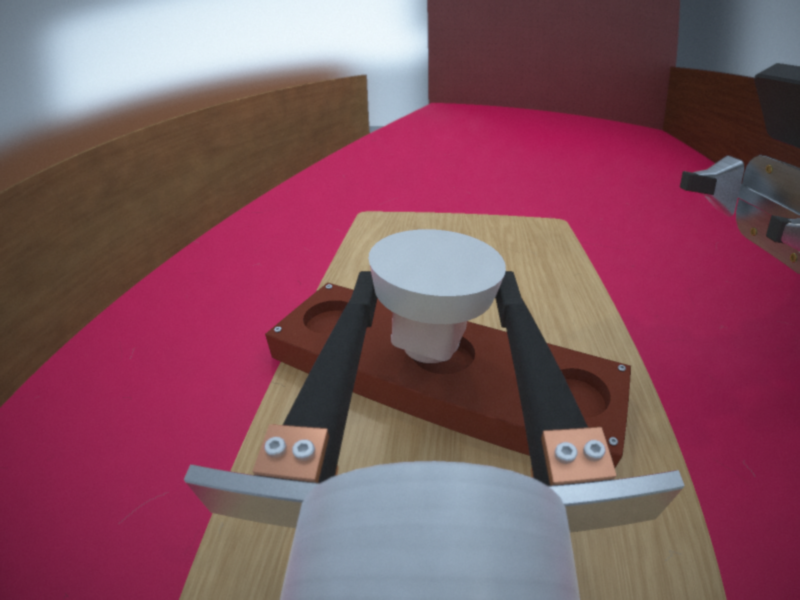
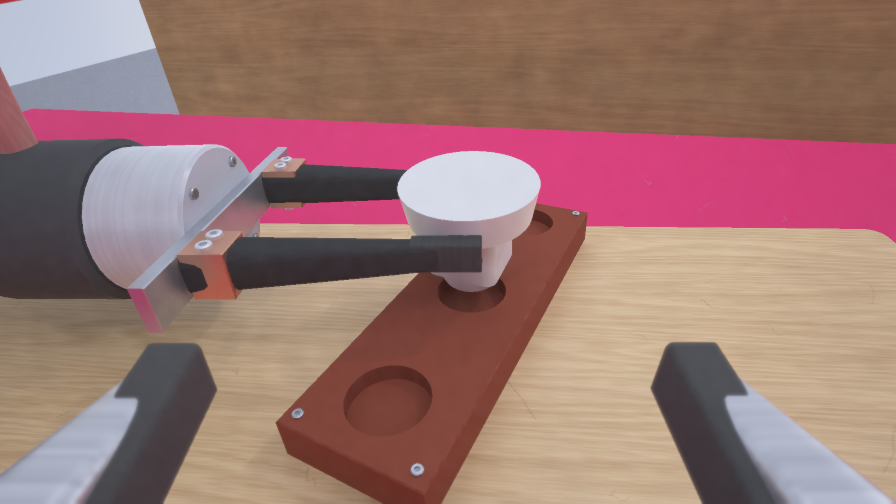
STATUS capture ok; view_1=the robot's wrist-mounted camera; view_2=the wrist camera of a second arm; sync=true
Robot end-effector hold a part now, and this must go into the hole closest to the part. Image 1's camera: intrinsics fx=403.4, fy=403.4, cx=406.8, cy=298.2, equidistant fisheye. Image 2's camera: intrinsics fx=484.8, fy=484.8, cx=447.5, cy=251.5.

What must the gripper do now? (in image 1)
Tilt the part's tail end 4° to the left, pivoting on its tip. Move the part 7.3 mm to the right. Then guide it straight in.
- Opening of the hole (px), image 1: (443, 351)
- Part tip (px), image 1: (428, 345)
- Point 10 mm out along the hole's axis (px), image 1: (444, 336)
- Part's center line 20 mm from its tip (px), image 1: (432, 312)
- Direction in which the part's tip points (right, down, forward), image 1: [-0.05, 0.83, 0.56]
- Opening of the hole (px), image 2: (471, 290)
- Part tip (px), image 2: (471, 274)
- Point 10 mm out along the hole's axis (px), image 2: (470, 272)
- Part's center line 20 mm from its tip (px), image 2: (470, 239)
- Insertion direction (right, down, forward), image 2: [0.05, 0.84, 0.54]
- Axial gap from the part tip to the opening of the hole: 3.8 mm
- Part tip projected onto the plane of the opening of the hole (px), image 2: (471, 280)
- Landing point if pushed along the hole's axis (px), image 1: (428, 351)
